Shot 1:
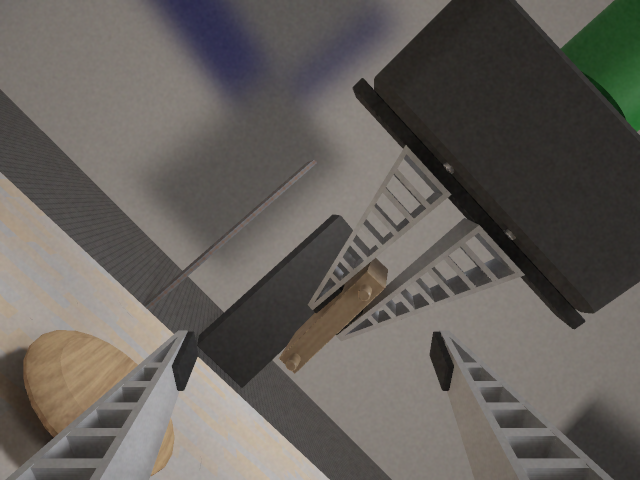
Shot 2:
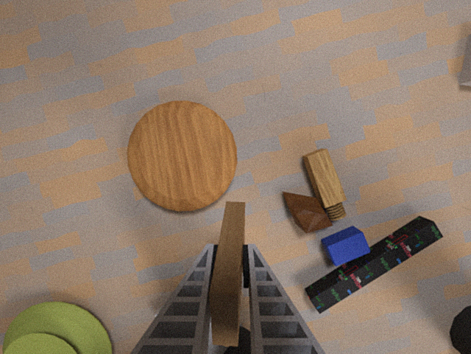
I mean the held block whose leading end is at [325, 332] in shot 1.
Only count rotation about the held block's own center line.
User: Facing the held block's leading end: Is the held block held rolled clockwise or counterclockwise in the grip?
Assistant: Counterclockwise
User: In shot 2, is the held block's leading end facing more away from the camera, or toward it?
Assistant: Away
